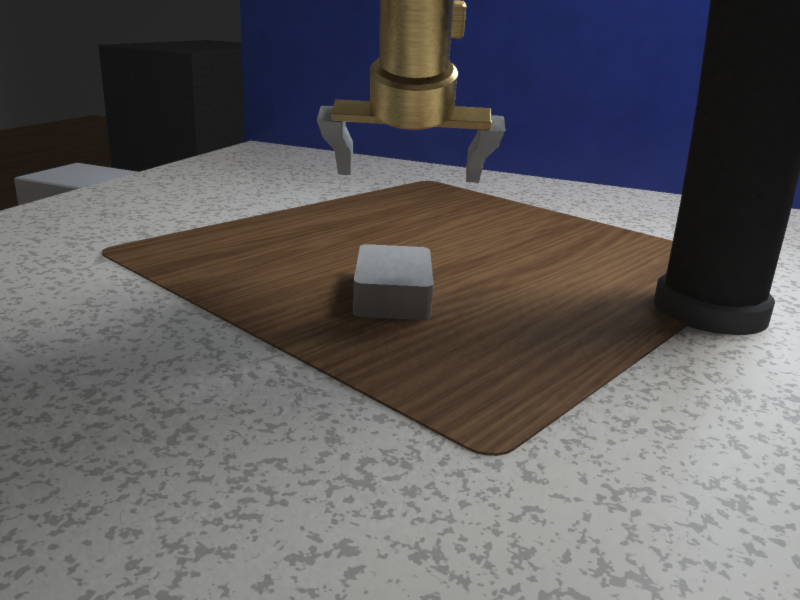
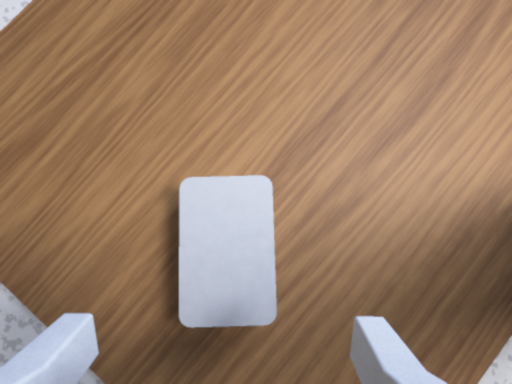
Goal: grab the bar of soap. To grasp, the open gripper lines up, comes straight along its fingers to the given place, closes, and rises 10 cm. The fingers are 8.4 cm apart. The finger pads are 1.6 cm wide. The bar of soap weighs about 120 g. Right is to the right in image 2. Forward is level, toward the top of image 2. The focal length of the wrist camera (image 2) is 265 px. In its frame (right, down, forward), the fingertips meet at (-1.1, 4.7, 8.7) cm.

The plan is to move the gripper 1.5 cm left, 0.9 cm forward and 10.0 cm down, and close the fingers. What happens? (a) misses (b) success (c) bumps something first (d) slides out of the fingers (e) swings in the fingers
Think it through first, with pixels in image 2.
Open fingertips: (159, 262) and (278, 263)
Their height above the table: 0.7 cm
Way in: clear.
The fingers overlap it by 2.5 cm from their tips.
Width at the pads: 6.0 cm
Once gripped, the pads press on it head-on.
Weight: about 120 g
Center of mass: (229, 246)
The pads can hold that.
Answer: b

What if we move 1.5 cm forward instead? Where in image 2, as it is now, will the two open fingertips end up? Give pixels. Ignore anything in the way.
(98, 287) and (350, 289)
